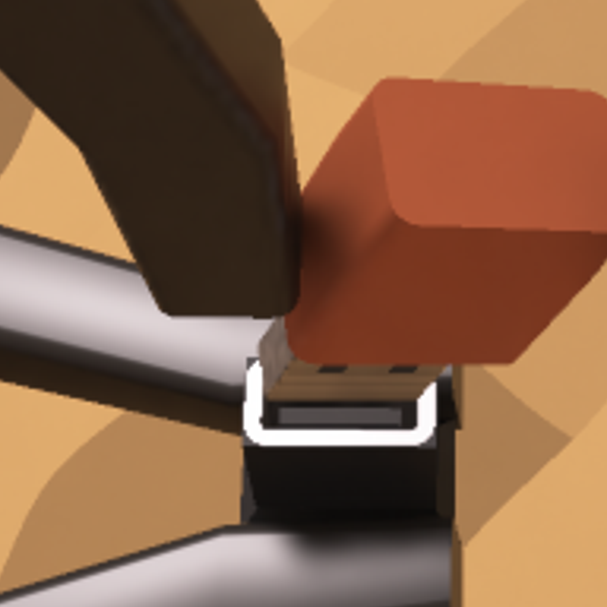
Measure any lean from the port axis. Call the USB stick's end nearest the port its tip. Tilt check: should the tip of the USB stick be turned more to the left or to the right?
right

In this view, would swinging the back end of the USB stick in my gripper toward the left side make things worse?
No

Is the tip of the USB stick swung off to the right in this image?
No.

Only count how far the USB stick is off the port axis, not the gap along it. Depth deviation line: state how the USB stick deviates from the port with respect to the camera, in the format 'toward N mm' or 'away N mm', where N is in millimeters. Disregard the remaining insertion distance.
toward 4 mm

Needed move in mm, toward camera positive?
-4 mm

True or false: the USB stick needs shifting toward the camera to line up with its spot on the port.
False

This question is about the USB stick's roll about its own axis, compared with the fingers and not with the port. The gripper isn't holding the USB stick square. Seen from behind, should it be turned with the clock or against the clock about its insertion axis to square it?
It should be turned with the clock.

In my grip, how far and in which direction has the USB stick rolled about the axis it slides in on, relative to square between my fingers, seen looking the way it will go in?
10.3° counterclockwise

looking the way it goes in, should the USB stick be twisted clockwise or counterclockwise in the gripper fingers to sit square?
clockwise

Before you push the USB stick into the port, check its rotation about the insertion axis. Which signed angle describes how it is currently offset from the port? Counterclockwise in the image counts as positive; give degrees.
+10.1°
